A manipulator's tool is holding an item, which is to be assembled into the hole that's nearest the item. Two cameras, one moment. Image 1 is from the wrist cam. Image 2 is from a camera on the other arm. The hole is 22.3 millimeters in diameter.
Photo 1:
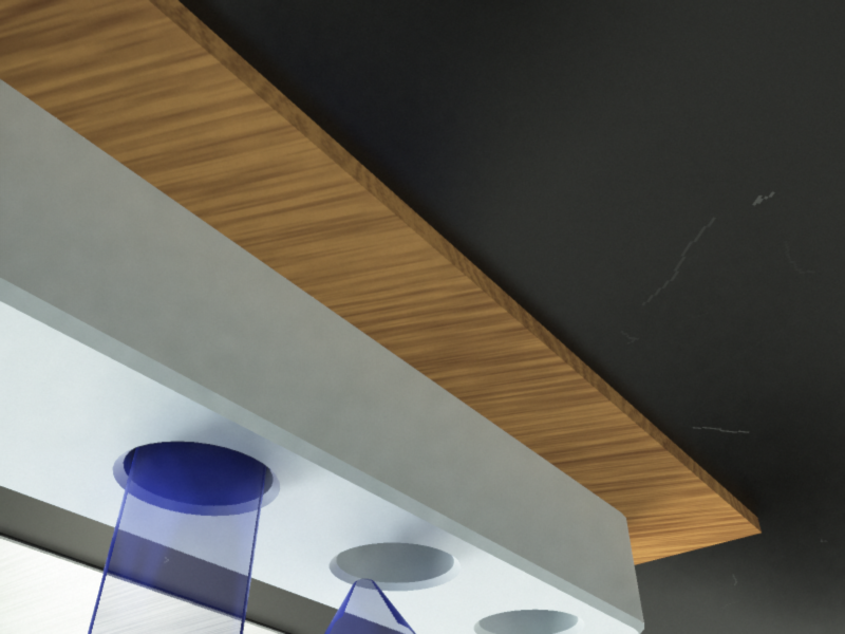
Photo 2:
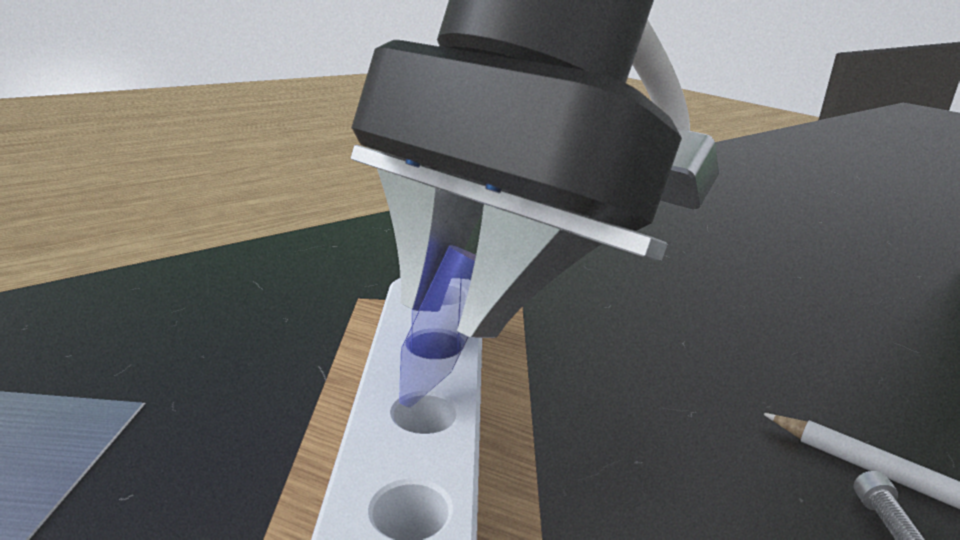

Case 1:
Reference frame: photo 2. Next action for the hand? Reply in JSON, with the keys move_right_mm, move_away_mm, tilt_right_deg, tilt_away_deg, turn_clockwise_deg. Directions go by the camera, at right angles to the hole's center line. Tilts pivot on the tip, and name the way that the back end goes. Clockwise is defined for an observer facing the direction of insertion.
{"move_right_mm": 7.0, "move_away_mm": -1.3, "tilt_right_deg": -24, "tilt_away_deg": -16, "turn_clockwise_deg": 0}
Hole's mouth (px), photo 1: x=395, y=568
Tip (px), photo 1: x=364, y=588
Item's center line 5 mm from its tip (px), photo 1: x=365, y=608
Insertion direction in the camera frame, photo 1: [0.00, -0.78, 0.62]
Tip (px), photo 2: x=405, y=403
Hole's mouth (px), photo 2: x=425, y=411
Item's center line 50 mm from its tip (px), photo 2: x=465, y=277
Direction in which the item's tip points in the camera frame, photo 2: [-0.43, 0.89, 0.11]
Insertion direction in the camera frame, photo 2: [-0.05, 0.90, 0.43]
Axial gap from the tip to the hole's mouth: 2 mm
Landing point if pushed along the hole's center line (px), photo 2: x=405, y=409
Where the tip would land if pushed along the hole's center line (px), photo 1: x=364, y=576
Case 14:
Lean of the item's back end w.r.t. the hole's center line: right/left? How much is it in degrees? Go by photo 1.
Right, 5 degrees
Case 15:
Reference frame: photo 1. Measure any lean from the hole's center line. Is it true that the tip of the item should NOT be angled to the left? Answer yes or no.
yes
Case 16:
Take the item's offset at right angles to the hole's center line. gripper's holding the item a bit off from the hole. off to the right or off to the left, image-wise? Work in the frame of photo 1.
to the left
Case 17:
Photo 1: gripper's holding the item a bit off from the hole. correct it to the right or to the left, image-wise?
to the right
